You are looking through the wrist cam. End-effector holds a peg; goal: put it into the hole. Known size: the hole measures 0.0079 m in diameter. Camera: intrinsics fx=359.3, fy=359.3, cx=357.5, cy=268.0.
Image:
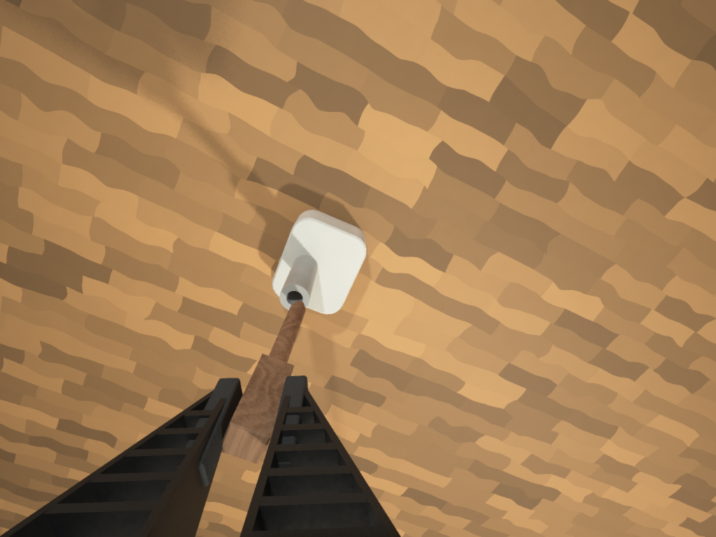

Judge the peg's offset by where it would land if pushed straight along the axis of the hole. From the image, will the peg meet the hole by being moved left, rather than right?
Yes
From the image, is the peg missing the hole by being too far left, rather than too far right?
No
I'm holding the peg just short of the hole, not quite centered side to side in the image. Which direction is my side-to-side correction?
Leftward.
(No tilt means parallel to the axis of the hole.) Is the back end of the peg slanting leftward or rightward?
It slants leftward.
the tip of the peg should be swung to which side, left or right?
left
